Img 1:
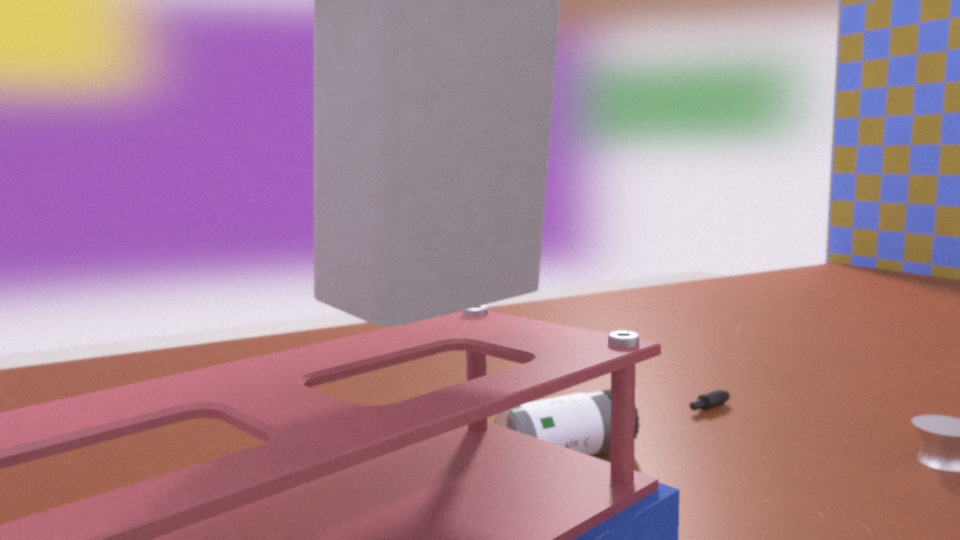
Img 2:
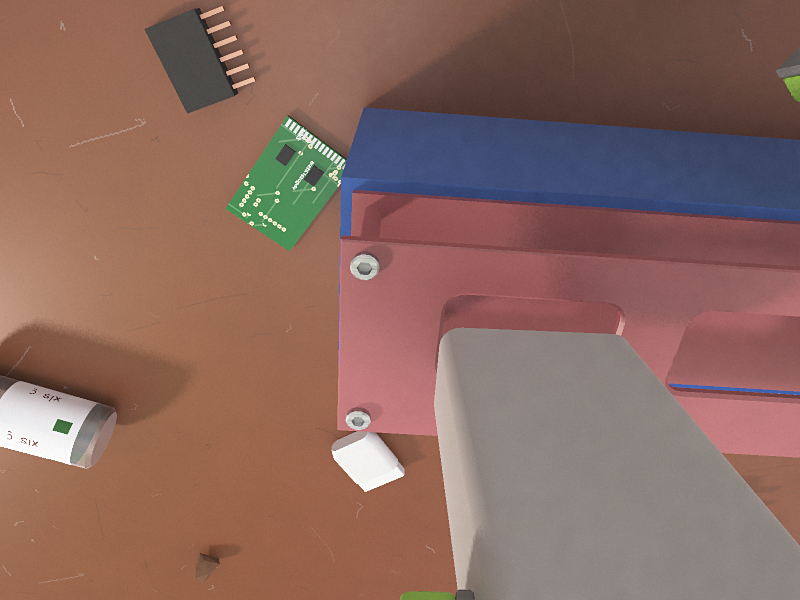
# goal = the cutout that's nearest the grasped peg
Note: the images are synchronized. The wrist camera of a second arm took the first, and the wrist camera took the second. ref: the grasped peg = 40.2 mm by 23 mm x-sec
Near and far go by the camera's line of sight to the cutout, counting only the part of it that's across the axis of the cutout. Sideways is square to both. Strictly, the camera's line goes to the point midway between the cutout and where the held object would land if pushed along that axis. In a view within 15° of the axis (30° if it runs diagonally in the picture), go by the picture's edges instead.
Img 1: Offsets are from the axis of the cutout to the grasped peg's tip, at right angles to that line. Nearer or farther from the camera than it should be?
farther

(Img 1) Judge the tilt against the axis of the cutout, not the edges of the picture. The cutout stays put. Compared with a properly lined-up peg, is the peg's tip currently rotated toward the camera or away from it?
The tip is rotated 6° away from the camera.

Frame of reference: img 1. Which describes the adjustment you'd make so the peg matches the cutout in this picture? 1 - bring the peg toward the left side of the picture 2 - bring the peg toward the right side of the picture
1

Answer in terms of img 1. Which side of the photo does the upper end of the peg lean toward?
The right.
